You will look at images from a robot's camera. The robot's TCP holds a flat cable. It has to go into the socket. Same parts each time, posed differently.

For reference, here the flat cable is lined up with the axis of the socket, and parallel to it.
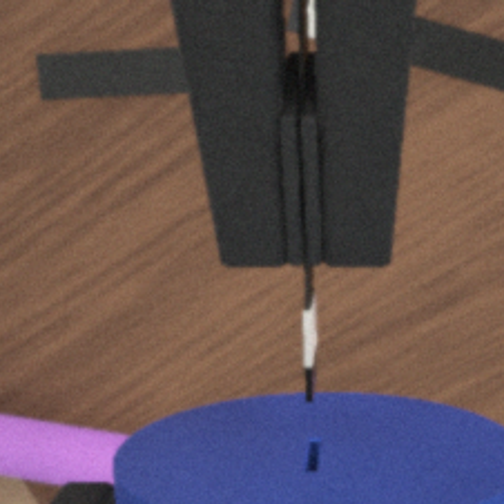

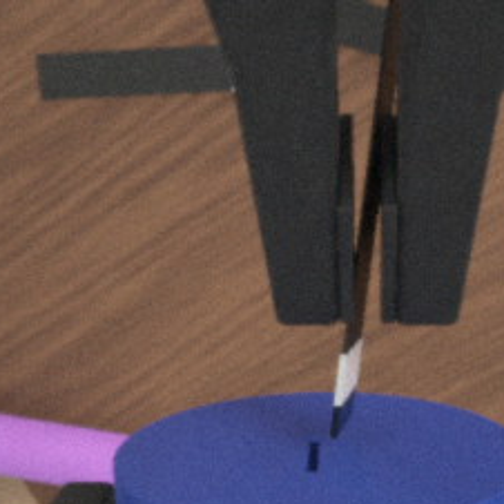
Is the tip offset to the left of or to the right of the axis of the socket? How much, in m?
Right, 0.0035 m
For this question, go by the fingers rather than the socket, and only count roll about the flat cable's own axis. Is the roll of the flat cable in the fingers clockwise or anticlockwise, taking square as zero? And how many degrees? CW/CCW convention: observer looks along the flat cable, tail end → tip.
Clockwise, 10 deg
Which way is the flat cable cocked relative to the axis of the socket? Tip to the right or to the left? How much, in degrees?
Left, 8 deg
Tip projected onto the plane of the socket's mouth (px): (341, 443)

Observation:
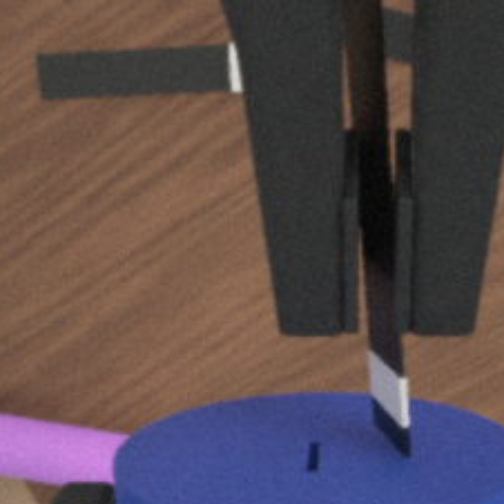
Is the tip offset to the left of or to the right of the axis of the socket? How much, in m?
Right, 0.0095 m
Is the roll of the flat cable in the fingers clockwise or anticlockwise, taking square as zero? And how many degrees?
Anticlockwise, 19 deg
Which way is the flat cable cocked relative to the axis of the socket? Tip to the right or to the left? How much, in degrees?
Right, 5 deg
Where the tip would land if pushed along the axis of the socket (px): (391, 445)

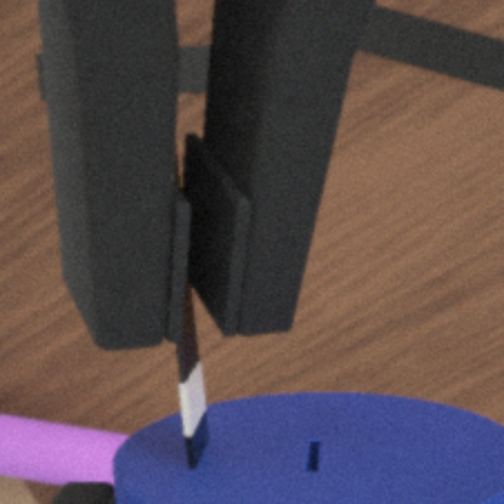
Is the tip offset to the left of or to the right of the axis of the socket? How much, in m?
Left, 0.0134 m
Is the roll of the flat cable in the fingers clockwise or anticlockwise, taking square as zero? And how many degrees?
Clockwise, 29 deg
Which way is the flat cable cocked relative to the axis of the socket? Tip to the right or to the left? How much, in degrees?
Right, 2 deg
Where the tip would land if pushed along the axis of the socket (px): (199, 455)

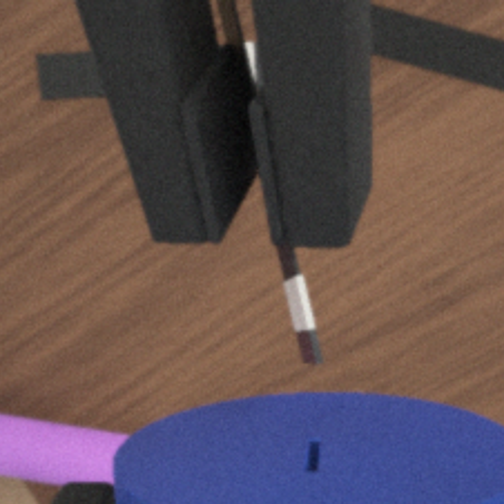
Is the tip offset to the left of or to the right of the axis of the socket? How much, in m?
Right, 0.0002 m
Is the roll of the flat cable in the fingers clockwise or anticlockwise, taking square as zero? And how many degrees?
Anticlockwise, 25 deg
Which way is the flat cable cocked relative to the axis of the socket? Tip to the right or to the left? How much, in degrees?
Right, 13 deg
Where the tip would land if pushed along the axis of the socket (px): (314, 441)

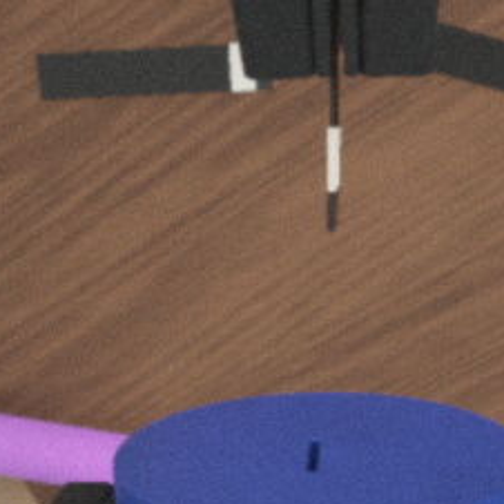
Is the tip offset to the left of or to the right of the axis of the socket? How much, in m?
Right, 0.0027 m
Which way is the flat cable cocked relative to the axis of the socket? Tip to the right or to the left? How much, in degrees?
Left, 2 deg
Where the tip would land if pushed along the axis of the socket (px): (335, 453)

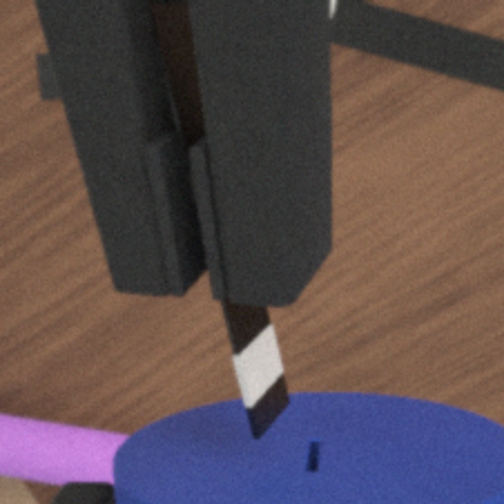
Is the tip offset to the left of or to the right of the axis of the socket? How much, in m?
Left, 0.0046 m
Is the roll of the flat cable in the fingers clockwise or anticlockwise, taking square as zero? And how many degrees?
Anticlockwise, 1 deg
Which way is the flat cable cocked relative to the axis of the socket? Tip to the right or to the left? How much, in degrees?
Right, 11 deg
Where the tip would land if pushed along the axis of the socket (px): (273, 452)

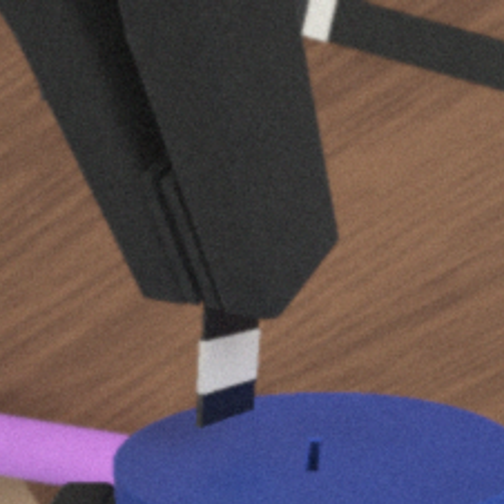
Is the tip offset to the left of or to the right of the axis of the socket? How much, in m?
Left, 0.0101 m
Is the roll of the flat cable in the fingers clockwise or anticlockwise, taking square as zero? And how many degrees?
0 deg
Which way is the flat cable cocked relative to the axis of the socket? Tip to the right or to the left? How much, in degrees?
Left, 7 deg
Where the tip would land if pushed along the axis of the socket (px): (227, 448)
